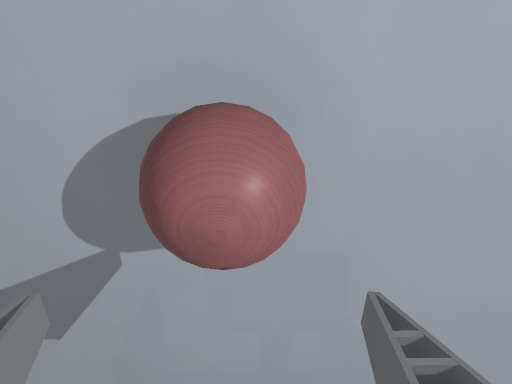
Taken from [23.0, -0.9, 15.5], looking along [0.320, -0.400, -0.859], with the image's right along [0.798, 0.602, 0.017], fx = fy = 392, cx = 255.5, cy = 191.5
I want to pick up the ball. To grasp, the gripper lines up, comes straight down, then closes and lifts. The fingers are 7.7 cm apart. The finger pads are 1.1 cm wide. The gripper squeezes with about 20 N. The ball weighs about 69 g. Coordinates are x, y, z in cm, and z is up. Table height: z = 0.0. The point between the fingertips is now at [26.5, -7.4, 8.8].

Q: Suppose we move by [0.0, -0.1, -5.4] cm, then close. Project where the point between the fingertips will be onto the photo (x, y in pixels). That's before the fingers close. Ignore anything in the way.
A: [218, 195]

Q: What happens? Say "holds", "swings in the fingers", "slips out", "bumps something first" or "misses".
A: holds

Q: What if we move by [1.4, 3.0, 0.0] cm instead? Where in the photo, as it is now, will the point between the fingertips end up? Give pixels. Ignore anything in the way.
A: [330, 257]

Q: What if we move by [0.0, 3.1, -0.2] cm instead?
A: [286, 216]

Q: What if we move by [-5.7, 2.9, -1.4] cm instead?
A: [48, 48]
